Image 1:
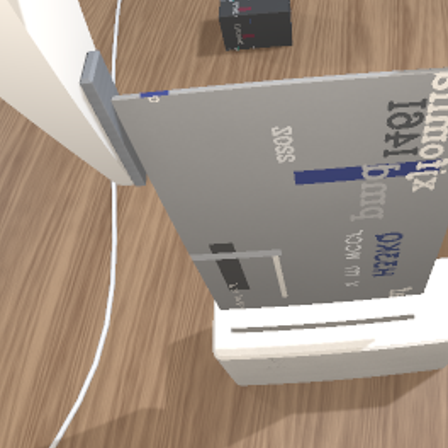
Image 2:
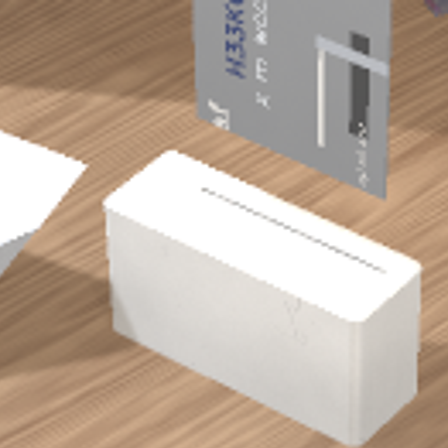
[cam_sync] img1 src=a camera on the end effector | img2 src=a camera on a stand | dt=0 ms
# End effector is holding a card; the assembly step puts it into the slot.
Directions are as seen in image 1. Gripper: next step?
It's lined up and straight, so push it straight in.
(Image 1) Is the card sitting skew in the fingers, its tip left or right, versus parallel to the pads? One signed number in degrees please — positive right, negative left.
0
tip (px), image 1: x=321, y=302
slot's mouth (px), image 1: x=323, y=325
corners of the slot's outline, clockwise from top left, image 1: x=233, y=328, x=411, y=314, x=412, y=319, x=233, y=333
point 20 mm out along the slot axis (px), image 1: x=321, y=302
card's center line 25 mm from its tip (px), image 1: x=318, y=264
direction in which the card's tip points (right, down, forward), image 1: [0.07, 0.58, 0.81]
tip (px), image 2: x=290, y=157
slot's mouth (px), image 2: x=291, y=229
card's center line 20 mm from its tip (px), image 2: x=289, y=82
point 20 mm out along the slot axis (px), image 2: x=290, y=157
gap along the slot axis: 20.0 mm
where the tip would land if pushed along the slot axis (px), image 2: x=290, y=229
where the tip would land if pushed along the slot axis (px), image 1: x=323, y=325
